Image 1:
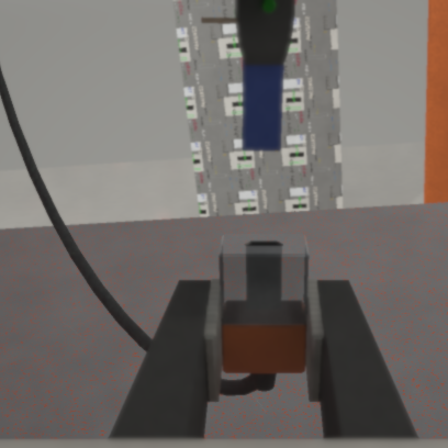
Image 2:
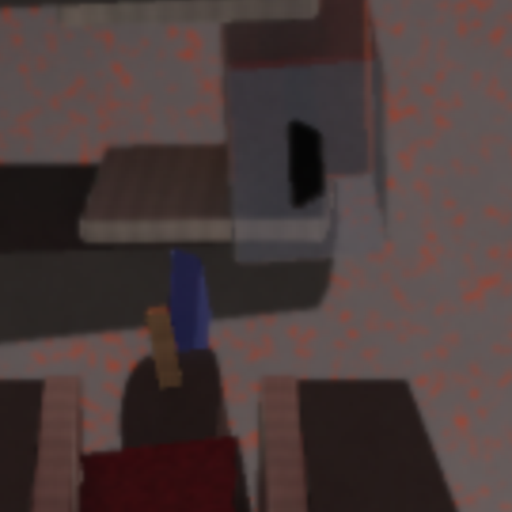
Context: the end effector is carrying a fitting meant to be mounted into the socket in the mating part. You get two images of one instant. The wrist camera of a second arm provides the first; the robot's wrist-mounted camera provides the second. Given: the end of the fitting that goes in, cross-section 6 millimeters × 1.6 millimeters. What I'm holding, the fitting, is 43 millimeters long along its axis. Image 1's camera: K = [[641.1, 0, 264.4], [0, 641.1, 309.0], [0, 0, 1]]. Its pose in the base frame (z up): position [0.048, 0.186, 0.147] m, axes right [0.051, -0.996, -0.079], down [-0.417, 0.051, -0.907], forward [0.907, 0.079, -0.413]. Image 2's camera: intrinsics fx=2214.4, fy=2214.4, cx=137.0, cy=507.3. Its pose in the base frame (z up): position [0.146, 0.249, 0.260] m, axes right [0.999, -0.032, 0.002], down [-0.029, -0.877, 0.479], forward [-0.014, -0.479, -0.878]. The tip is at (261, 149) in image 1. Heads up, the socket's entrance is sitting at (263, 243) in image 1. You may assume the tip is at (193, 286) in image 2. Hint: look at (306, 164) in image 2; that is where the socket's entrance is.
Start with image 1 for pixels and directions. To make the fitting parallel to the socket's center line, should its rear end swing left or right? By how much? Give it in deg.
Left, 1°

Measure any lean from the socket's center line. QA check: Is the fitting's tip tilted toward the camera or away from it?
The tip is tilted 2° away from the camera.

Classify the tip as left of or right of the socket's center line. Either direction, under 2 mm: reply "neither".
neither

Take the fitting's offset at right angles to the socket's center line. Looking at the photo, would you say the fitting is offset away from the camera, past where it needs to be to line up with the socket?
No

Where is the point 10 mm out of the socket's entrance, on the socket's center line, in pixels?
(263, 188)

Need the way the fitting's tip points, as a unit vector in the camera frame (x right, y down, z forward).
[-0.02, 0.88, 0.47]

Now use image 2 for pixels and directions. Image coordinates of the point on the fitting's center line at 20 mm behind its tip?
(181, 458)

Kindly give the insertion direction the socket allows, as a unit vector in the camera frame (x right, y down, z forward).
[0.02, -0.55, 0.84]

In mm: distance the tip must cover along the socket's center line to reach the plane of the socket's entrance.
18.3 mm

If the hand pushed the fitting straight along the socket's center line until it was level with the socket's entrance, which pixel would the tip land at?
(191, 166)

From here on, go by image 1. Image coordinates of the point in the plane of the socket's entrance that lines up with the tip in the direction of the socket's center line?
(261, 260)
